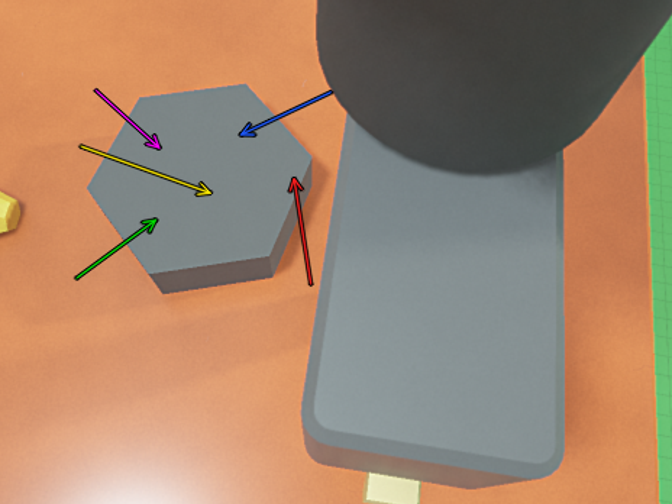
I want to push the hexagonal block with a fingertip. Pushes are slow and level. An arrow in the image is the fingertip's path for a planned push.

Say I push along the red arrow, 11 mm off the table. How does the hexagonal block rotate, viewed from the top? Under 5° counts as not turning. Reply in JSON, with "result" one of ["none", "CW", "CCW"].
{"result": "CCW"}

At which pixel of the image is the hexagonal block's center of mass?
(205, 186)

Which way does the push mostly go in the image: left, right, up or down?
up

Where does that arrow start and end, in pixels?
From (310, 284) to (294, 178)
